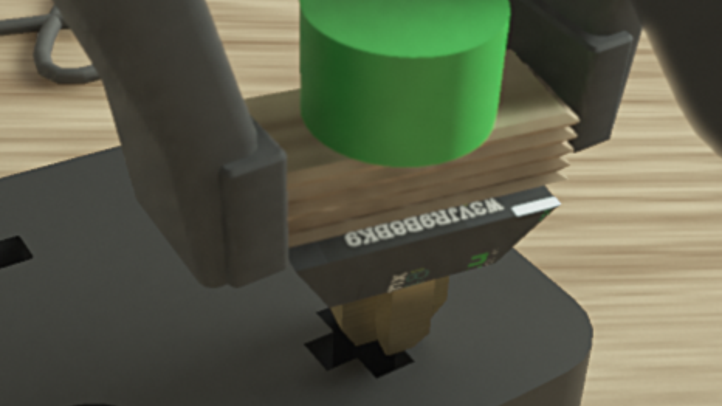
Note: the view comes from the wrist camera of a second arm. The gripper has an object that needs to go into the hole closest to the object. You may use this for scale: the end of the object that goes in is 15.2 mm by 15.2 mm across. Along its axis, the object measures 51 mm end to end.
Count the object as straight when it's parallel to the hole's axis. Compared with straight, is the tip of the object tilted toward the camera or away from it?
The tip is tilted 5° away from the camera.
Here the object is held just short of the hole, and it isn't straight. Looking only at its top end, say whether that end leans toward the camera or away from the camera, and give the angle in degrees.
Toward the camera, 5°
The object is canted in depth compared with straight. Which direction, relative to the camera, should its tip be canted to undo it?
Toward the camera
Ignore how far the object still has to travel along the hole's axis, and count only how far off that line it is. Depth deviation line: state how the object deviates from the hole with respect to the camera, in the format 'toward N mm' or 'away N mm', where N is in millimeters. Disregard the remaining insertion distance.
away 1.1 mm
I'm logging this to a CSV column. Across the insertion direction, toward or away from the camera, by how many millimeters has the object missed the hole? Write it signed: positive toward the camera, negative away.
-1.1
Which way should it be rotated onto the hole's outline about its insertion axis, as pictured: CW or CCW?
CCW
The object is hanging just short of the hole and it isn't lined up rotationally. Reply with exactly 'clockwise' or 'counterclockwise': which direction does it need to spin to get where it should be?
counterclockwise
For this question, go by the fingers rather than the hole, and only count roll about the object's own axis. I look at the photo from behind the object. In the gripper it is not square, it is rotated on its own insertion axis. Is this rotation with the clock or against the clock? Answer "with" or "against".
with
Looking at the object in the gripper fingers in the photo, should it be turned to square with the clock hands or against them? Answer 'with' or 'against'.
against
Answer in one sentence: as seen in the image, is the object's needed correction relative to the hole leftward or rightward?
Its needed correction is leftward.
